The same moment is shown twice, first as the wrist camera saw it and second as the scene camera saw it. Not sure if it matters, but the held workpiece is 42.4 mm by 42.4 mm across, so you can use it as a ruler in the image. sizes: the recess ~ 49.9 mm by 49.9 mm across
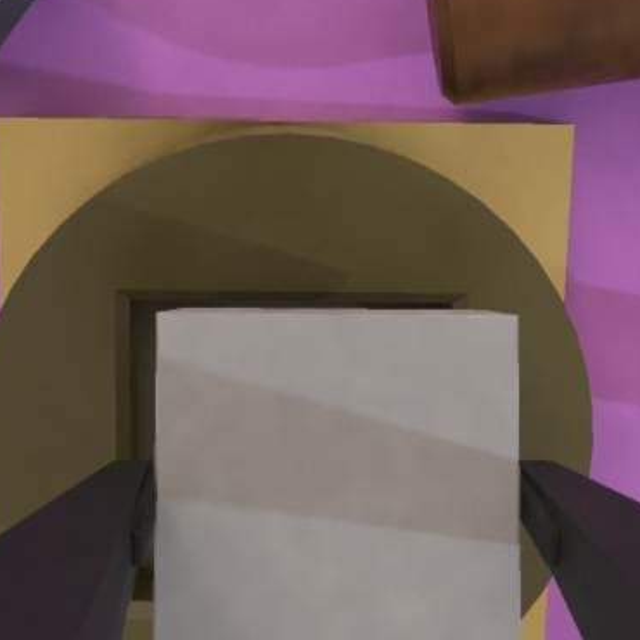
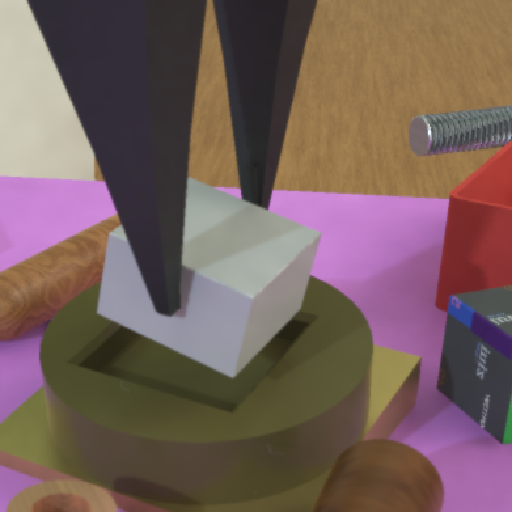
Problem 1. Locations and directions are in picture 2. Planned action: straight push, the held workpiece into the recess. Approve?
Not yet. Swing the held workpiece's back end 12° to the left and 3° away from the viewer, pivoting on its leading end. Shift the held workpiece 0.80 cm away from the viewer. Then push it straight in.
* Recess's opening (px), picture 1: (288, 460)
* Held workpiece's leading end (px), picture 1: (333, 459)
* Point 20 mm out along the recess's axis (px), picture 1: (293, 515)
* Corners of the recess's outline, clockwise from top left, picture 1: (127, 302), (455, 306), (442, 611), (130, 607)
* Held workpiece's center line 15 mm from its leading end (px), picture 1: (334, 479)
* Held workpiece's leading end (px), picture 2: (201, 311)
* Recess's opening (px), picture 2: (195, 338)
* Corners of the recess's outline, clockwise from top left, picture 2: (76, 360), (165, 280), (309, 317), (230, 407)
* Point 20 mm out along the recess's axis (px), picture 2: (192, 279)
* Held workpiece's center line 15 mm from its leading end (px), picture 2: (211, 266)
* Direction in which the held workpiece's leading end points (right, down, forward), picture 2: [-0.15, 0.78, 0.61]
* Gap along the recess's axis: 1.41 cm
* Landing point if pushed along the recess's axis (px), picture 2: (203, 353)
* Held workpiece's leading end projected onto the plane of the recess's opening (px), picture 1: (326, 424)
